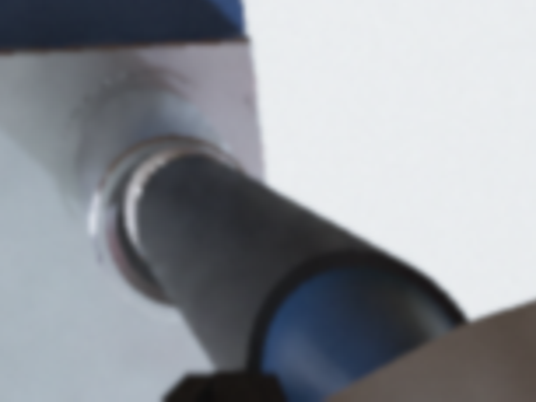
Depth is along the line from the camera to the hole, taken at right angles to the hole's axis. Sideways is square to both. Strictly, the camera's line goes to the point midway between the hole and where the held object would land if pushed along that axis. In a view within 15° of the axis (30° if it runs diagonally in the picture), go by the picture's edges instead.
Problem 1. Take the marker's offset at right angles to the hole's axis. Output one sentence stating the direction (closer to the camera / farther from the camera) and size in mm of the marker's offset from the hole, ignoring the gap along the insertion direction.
The marker is 1.9 mm closer to the camera.
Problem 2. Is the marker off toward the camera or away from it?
toward
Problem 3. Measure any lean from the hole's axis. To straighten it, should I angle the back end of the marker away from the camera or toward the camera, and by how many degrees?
Away from the camera, 9 degrees
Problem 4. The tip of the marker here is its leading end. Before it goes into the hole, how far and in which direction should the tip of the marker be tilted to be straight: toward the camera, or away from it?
9° toward the camera
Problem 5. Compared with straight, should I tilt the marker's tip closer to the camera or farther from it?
Closer to the camera.
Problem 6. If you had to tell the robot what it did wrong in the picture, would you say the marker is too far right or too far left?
I'd say it's too far right.
